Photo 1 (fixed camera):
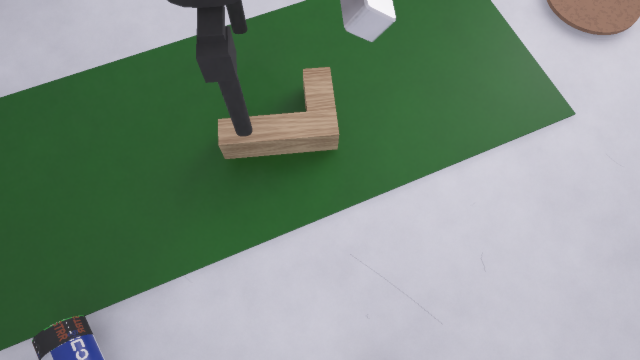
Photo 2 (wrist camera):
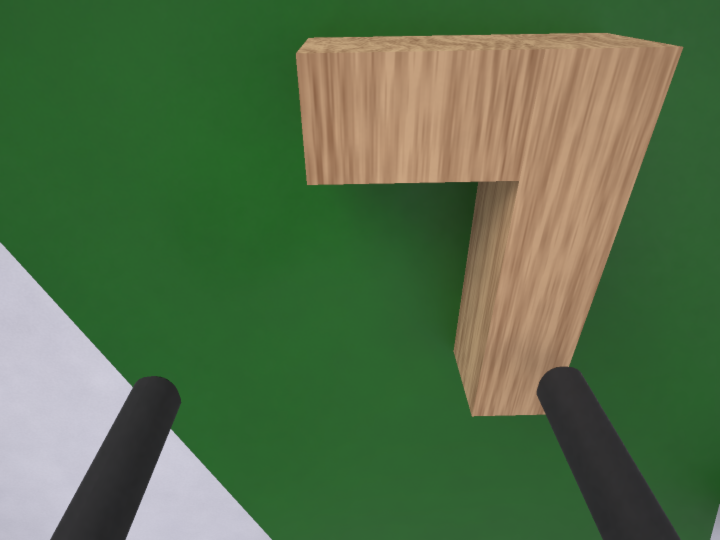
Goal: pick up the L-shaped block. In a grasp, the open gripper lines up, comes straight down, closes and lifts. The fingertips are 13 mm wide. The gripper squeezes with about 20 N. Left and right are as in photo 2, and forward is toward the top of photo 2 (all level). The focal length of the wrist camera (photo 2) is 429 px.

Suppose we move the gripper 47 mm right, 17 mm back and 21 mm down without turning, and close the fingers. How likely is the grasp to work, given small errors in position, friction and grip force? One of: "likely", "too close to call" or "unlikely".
likely
